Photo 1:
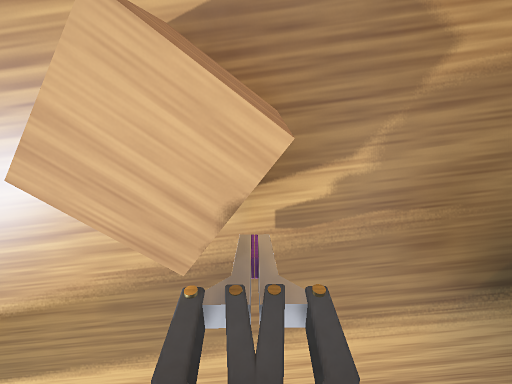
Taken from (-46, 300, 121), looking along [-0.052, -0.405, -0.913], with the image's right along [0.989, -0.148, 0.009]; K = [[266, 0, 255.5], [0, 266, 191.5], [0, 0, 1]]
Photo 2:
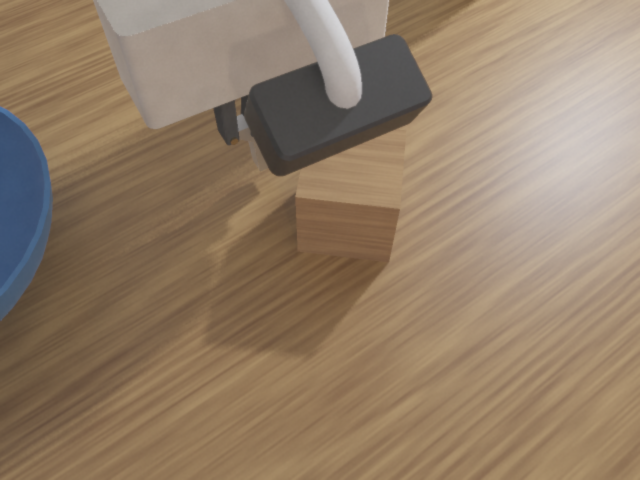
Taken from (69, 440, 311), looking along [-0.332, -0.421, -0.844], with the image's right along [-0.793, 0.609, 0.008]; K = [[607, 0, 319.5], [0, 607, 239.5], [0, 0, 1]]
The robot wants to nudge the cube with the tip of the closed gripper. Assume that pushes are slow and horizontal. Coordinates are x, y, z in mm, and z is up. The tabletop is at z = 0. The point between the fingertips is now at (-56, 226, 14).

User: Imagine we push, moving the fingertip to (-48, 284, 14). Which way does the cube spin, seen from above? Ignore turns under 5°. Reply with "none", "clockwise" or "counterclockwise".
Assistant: counterclockwise
